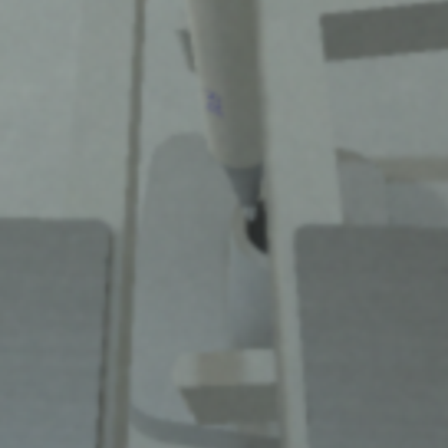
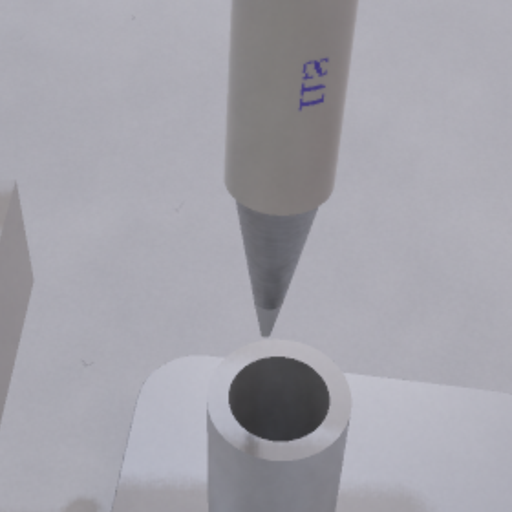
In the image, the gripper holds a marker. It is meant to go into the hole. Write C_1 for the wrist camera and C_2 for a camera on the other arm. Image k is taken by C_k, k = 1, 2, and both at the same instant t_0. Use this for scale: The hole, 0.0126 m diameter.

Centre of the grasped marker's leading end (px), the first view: (251, 218)
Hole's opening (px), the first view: (277, 226)
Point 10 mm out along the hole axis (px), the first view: (279, 198)
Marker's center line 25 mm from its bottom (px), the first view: (241, 139)
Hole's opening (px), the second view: (279, 397)
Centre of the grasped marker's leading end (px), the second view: (265, 334)
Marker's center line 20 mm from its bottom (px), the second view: (275, 214)
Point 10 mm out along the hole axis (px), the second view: (282, 350)
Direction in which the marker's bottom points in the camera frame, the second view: [-0.01, 0.71, 0.70]
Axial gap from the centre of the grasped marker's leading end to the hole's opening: 6.1 mm
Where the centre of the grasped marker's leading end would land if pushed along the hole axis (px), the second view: (264, 362)
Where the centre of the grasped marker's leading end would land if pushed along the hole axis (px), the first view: (250, 235)

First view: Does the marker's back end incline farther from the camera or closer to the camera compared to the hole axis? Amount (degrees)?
1 deg farther

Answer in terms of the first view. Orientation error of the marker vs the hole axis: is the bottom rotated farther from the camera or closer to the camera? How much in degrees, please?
1 deg closer

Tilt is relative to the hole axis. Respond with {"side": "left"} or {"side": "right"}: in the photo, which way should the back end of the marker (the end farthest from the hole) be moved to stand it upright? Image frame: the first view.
{"side": "right"}

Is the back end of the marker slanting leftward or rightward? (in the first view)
It slants leftward.

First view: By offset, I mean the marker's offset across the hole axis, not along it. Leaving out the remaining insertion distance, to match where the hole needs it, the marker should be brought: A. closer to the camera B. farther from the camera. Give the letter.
B
